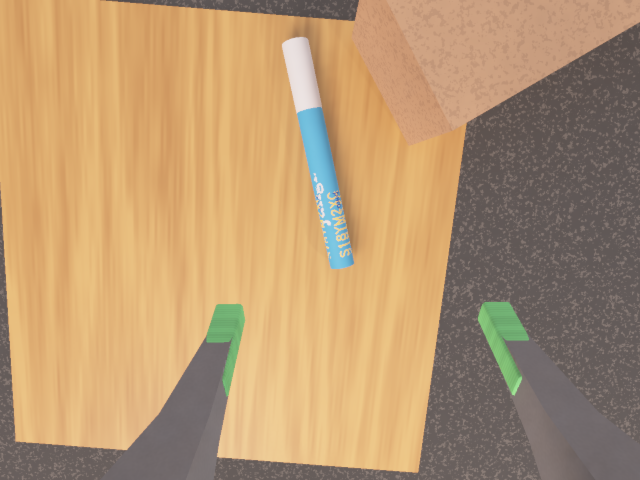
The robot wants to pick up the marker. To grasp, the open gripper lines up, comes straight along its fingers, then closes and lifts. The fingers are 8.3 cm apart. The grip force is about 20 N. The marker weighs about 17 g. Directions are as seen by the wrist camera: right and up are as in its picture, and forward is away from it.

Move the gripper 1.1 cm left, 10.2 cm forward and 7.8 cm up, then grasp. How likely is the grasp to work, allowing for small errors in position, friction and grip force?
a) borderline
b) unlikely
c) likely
a

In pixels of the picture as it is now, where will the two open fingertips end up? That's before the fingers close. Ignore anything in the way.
[258, 155] and [392, 154]
